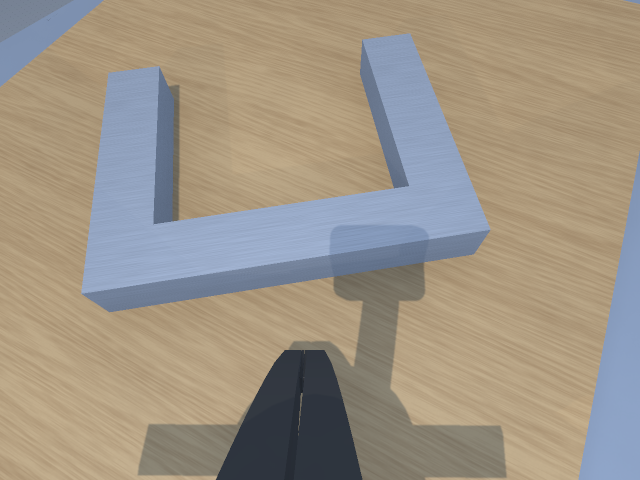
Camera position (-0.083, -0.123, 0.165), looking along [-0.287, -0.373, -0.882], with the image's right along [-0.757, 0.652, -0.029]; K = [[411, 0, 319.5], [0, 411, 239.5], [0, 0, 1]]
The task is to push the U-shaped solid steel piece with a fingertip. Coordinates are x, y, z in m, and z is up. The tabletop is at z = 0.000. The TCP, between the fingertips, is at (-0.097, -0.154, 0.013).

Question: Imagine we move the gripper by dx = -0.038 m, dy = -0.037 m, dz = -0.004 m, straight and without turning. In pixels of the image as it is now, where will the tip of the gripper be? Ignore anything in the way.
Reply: (319, 235)

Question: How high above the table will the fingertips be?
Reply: 0.009 m

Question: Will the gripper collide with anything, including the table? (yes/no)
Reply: yes
